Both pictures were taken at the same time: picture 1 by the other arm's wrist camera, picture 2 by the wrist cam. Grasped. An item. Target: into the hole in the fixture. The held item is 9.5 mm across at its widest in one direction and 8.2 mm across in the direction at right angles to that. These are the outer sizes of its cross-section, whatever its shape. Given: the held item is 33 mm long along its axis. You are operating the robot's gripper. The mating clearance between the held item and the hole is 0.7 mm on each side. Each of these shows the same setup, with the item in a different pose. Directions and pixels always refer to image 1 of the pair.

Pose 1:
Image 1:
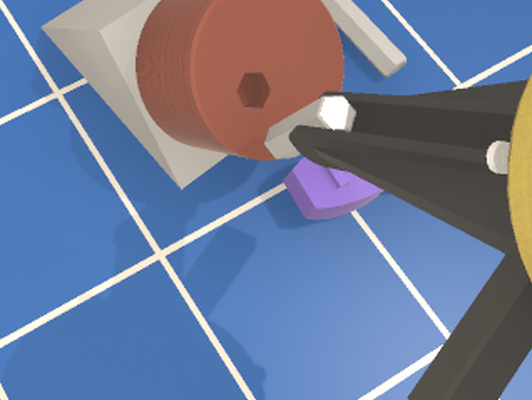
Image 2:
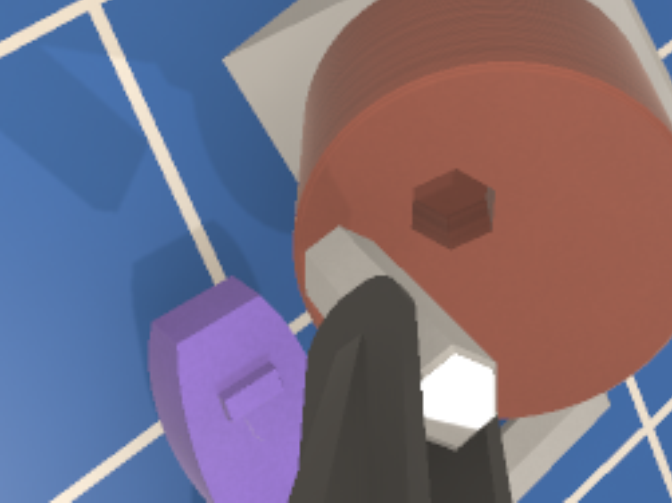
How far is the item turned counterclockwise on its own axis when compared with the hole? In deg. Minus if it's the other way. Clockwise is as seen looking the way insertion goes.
1
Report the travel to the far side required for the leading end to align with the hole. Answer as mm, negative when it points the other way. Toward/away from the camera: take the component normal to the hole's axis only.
-5.9
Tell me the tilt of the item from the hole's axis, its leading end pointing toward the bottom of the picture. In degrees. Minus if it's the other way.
16

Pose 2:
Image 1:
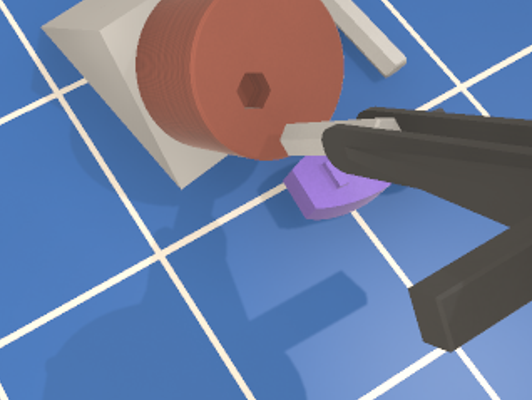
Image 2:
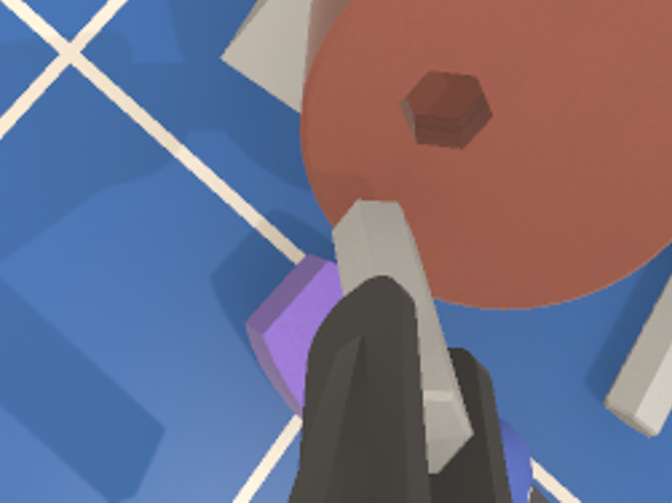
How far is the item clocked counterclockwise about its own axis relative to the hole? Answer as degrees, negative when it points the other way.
-1
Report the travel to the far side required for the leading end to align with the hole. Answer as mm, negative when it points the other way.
-10.0
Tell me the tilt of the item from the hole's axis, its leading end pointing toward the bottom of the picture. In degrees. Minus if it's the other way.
7

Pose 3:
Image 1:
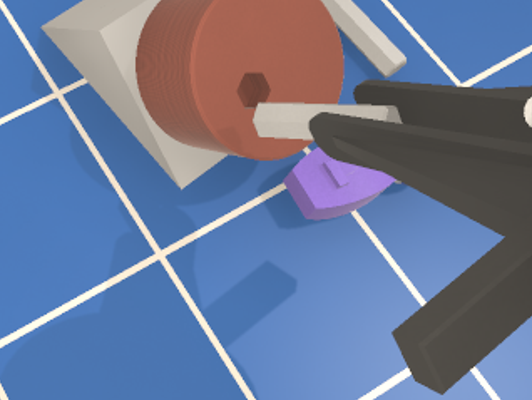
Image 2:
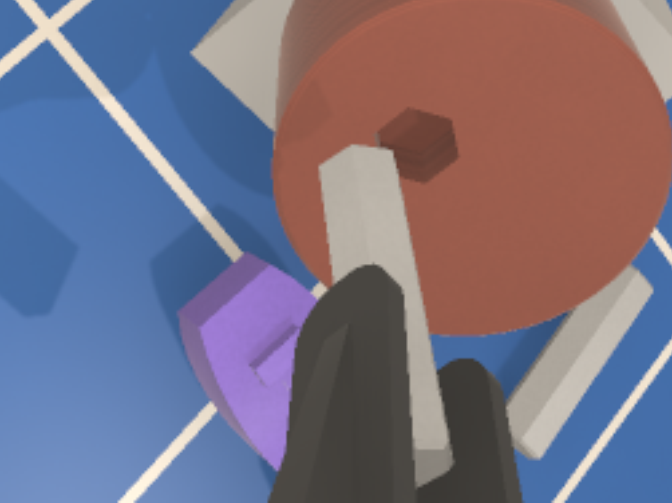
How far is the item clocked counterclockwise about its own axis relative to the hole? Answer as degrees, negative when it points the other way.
0
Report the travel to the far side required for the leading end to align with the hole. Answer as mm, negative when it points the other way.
5.1
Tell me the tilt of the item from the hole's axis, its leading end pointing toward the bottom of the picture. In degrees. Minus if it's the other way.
4

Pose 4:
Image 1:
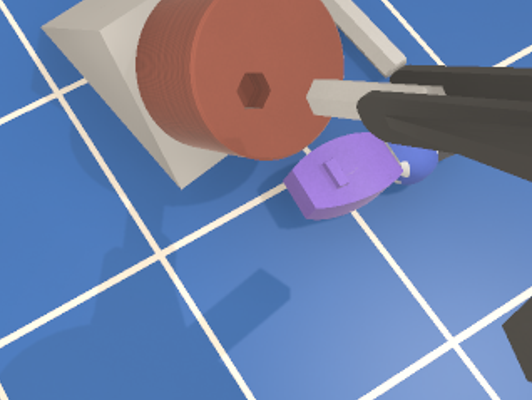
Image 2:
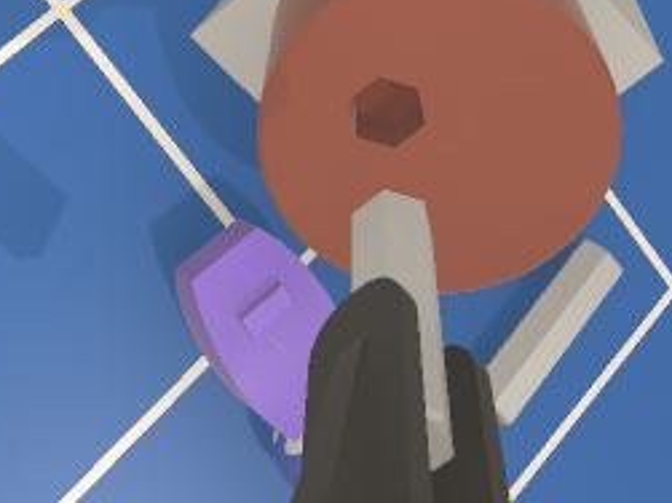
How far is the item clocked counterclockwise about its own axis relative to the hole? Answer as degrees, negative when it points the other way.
0
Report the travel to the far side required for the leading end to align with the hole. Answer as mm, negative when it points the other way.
0.0
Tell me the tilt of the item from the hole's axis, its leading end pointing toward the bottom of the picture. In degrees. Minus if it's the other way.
0

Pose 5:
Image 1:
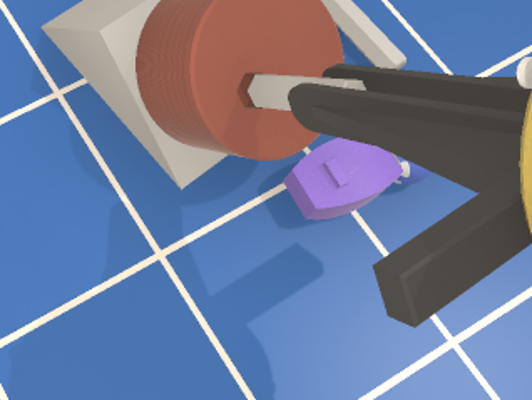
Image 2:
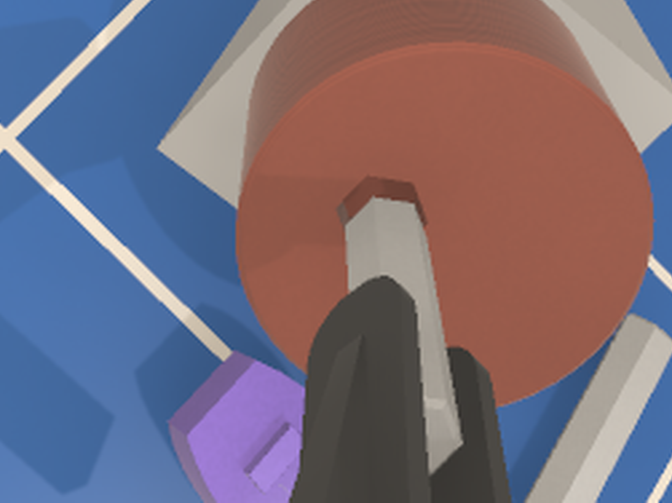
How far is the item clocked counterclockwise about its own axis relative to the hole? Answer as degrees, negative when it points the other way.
0
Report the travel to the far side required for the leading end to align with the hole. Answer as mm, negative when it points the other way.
0.0
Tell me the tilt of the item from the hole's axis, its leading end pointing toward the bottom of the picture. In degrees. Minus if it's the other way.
0

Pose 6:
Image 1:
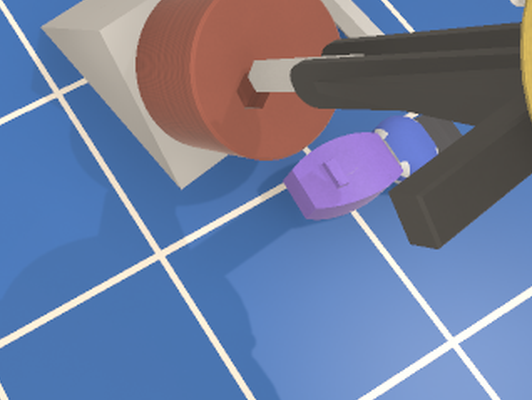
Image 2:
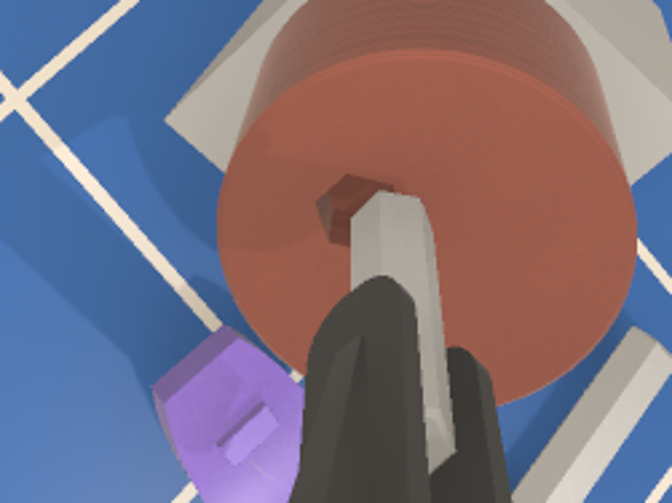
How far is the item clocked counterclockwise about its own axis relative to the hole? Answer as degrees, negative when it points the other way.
2
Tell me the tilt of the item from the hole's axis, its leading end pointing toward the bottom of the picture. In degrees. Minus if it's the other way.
4
